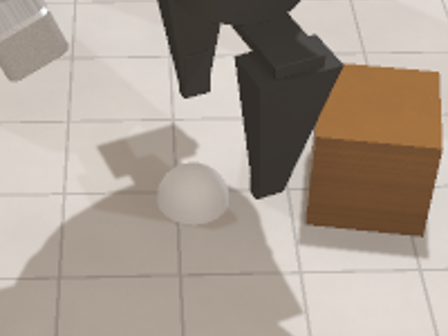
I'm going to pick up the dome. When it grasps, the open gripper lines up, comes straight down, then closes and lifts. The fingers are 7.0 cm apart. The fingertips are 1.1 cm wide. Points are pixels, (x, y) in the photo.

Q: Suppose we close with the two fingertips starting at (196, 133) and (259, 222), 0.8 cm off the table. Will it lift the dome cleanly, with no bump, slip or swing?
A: No.
